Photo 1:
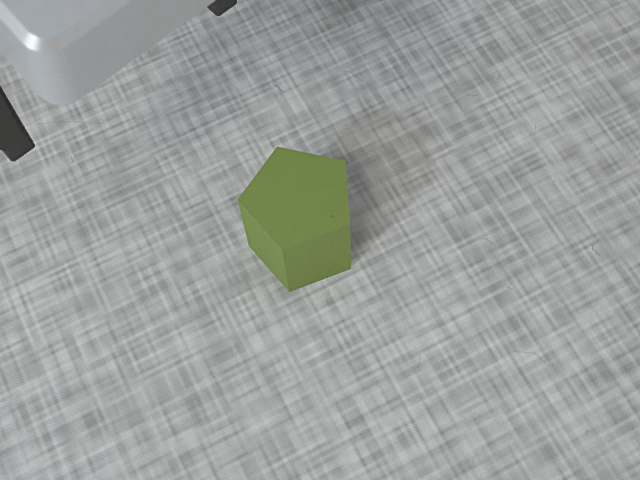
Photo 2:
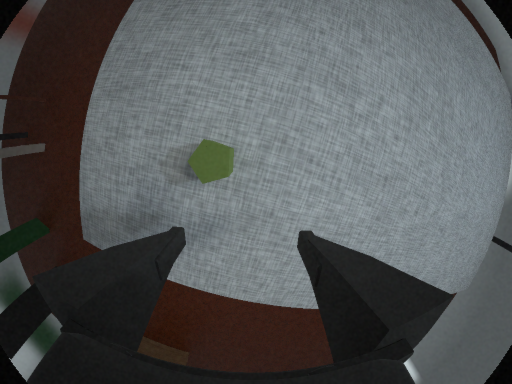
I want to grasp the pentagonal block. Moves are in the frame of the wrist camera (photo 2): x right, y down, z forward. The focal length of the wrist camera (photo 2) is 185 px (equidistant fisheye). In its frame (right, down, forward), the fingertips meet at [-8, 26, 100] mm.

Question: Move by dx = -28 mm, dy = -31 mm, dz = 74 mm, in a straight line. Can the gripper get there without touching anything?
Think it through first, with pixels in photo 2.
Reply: Path of the gripper's tip: [240, 239] to [217, 187]
Height above the table: 106 mm to 27 mm
Nothing is in the way.
Answer: Yes.

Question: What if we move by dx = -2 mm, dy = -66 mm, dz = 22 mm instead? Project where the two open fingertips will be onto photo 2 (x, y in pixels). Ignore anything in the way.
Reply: [195, 133] and [287, 135]

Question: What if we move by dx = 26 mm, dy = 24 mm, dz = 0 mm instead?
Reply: [231, 276] and [336, 273]

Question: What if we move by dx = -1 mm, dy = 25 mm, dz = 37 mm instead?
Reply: [203, 255] and [284, 258]

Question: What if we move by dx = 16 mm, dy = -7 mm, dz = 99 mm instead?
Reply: [232, 208] and [291, 209]
